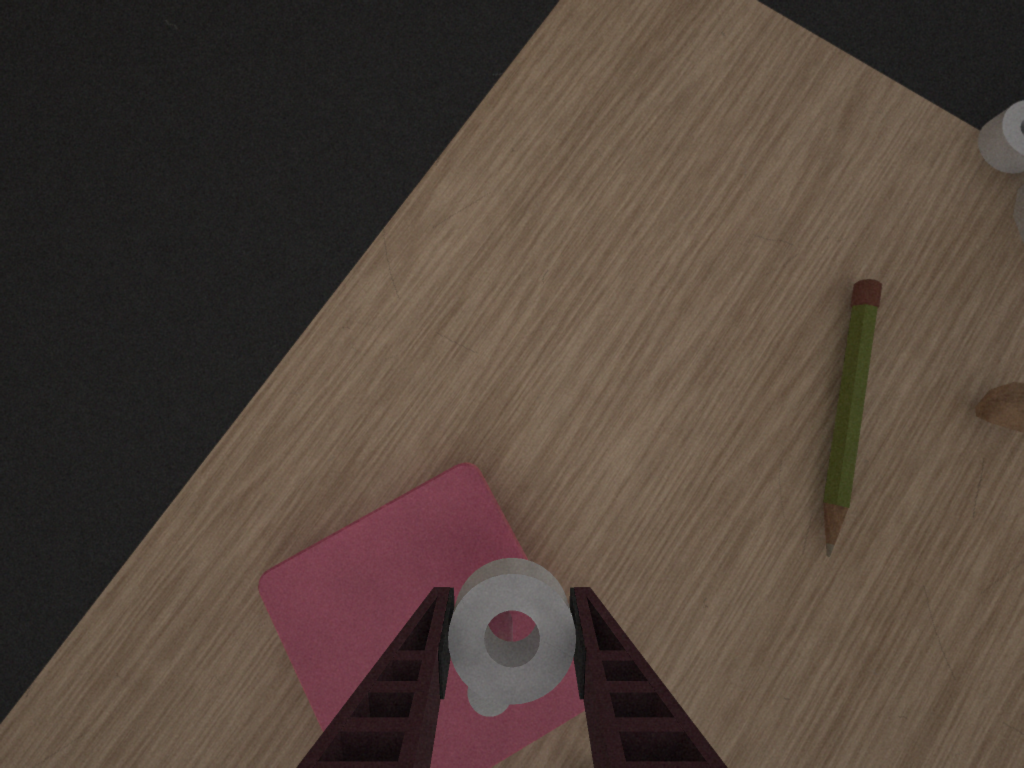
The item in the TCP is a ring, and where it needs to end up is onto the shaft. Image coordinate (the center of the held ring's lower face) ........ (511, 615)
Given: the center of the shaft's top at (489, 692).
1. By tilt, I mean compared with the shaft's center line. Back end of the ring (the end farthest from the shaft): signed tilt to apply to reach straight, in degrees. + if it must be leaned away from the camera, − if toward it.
-5°
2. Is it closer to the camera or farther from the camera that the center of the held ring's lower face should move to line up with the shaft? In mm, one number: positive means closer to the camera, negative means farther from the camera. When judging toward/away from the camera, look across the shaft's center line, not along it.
-22.6
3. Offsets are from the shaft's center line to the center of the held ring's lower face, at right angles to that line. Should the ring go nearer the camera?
No
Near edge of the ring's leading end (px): (515, 557)
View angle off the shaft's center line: 24°
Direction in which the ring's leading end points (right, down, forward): [-0.01, 0.04, 1.00]
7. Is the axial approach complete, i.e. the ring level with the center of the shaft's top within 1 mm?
No
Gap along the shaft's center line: 12.1 mm
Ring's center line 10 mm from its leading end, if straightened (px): (511, 631)
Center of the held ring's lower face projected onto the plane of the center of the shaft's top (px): (511, 600)
